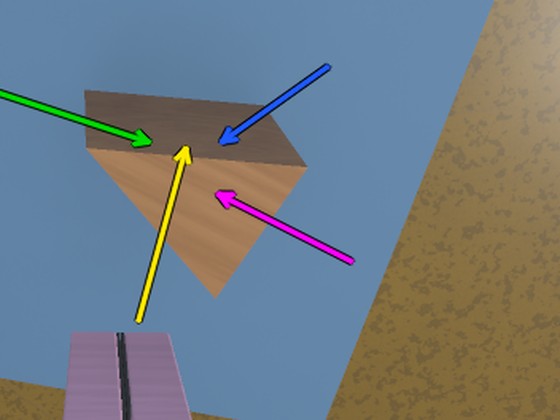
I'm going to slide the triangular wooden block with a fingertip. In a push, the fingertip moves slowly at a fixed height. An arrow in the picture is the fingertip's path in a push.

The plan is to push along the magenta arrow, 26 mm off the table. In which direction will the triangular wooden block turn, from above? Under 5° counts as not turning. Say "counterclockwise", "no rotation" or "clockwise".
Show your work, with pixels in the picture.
The push goes from [351, 261] to [218, 194].
In the picture, it goes mostly left.
The center of mass is at [190, 169]. Projected to the push's height, it's at [194, 180].
The push's line passes through the center of mass.
Pushing left, through the center of mass, slides it with almost no turn.
Answer: no rotation
